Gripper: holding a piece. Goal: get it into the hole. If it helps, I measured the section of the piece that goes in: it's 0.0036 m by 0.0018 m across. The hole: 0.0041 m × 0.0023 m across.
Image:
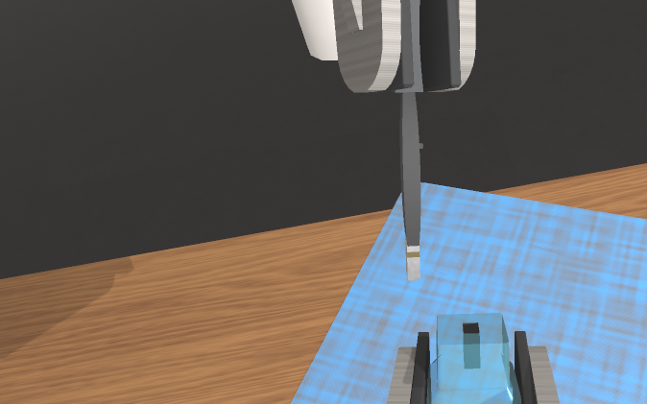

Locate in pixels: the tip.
(413, 277)
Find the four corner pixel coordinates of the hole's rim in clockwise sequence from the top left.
(462, 323), (478, 322), (479, 333), (463, 333)
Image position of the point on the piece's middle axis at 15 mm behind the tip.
(410, 173)
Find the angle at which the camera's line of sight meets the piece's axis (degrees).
73
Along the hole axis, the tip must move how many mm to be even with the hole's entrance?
8 mm
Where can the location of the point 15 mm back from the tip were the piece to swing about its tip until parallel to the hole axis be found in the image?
(410, 173)
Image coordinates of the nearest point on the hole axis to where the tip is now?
(469, 275)
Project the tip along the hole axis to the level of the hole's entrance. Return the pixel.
(414, 329)
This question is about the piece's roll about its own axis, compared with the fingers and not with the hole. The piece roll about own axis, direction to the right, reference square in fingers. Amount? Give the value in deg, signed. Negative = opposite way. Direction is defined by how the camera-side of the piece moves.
-28
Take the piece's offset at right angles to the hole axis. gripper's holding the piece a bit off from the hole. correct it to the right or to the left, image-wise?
to the right
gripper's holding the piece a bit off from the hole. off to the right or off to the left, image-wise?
to the left
